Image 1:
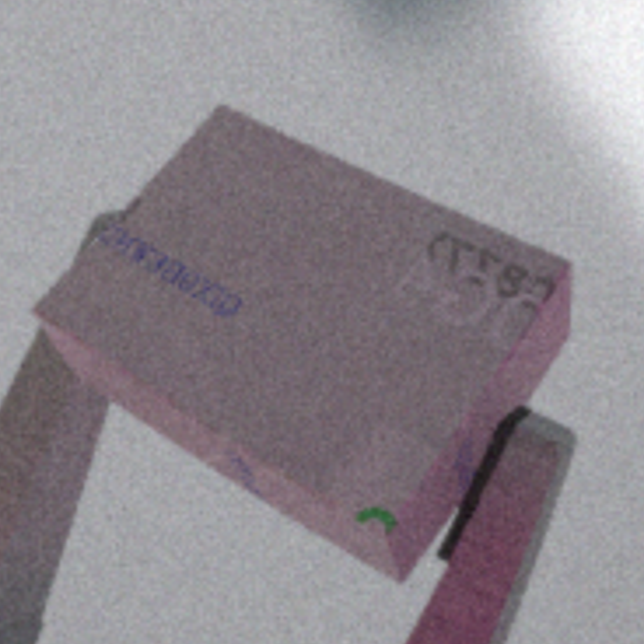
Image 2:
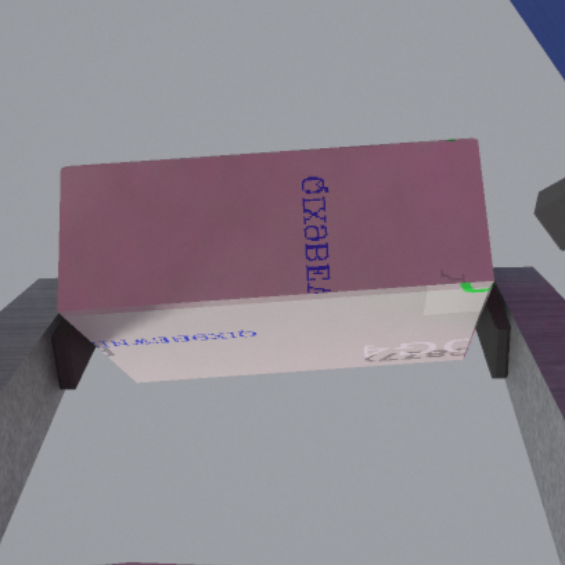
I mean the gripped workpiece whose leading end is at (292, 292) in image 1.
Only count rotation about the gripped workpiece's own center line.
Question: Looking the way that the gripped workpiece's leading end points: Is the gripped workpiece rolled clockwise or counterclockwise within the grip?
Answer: counterclockwise
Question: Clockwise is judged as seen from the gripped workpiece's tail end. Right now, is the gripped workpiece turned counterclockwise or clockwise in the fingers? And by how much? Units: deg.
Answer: 2 degrees counterclockwise
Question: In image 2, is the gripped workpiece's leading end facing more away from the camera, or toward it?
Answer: away
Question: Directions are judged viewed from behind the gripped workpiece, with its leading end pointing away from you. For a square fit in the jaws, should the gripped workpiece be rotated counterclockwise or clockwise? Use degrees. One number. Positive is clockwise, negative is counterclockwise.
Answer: 2
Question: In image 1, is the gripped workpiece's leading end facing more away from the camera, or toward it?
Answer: toward
